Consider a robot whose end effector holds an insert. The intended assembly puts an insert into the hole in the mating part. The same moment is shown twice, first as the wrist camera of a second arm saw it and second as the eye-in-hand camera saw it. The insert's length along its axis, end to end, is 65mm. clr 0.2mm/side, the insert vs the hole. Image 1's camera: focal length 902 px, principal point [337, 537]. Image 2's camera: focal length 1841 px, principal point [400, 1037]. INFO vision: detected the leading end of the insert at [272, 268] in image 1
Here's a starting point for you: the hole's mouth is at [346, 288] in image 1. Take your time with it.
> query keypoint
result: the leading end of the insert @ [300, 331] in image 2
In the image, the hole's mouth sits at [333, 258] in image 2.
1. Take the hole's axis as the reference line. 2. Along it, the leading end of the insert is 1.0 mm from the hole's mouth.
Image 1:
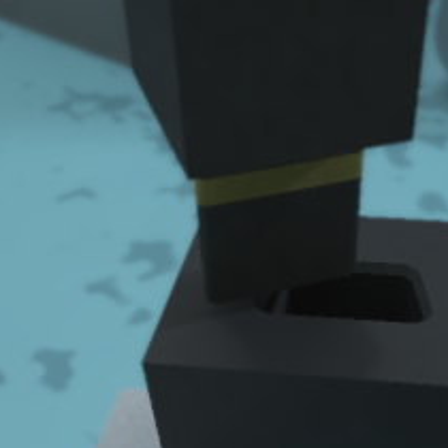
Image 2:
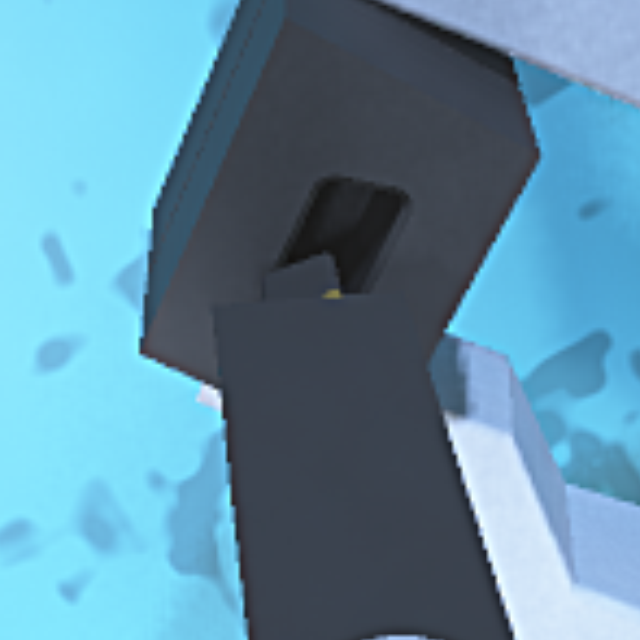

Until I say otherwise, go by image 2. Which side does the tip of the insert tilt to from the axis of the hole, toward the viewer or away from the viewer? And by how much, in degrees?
away, 2°
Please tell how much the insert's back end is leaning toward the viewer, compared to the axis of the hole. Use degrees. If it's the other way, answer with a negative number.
2
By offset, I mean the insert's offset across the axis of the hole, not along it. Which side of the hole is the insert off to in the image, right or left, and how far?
Left, 2 mm
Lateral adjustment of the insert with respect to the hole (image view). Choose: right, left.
Right
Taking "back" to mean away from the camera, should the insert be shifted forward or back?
forward
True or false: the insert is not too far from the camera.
False
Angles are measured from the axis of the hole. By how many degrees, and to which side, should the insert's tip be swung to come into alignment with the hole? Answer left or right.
4 degrees, right
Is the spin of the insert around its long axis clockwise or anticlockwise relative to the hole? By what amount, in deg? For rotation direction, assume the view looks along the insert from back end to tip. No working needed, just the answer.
anticlockwise, 29°
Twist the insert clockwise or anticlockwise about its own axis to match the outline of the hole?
clockwise
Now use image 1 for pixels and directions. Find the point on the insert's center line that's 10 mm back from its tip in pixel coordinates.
[269, 104]
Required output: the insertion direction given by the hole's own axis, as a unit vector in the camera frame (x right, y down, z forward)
[0.02, 0.63, 0.77]
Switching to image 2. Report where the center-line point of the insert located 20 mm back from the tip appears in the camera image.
[331, 482]
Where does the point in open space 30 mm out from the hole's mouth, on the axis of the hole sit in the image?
[352, 514]
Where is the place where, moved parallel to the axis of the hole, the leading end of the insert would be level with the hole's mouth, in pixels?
[300, 324]
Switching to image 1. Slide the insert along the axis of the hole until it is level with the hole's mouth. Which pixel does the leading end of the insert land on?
[273, 283]
